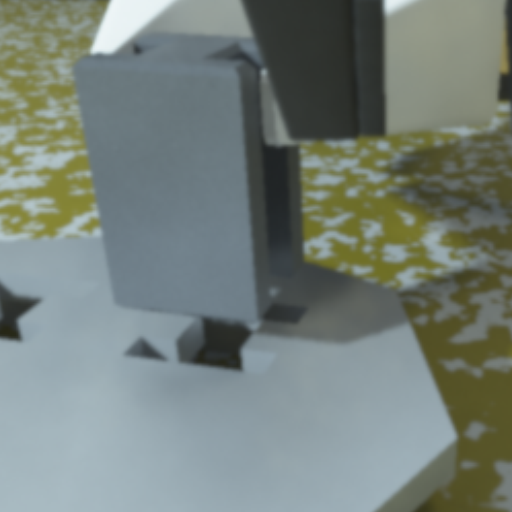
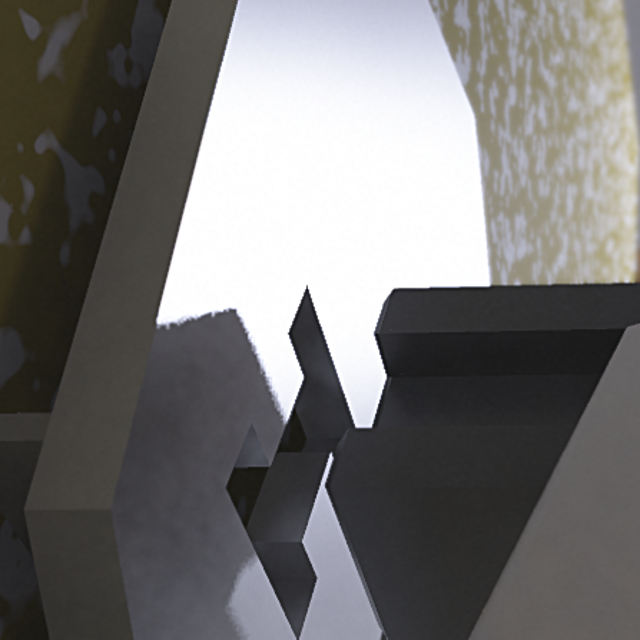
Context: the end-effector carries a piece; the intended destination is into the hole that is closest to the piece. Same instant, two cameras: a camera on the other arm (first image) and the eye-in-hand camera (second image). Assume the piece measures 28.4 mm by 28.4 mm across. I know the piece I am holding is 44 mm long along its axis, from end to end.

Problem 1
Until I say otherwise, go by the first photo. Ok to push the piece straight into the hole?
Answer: Yes. It's lined up and straight, so slide it straight in.
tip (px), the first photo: x=215, y=287
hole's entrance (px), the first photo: x=220, y=330
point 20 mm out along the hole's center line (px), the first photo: x=210, y=237
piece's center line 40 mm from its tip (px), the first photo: x=192, y=73
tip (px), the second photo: x=380, y=459
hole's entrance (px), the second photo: x=302, y=458
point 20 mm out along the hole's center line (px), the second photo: x=469, y=456
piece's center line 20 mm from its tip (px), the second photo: x=548, y=457
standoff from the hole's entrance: 9 mm
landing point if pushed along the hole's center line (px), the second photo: x=302, y=460
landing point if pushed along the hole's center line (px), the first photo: x=219, y=329
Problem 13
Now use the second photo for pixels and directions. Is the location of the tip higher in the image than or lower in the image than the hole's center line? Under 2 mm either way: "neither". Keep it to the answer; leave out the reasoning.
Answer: neither
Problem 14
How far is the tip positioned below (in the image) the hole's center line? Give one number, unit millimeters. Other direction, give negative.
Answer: 0
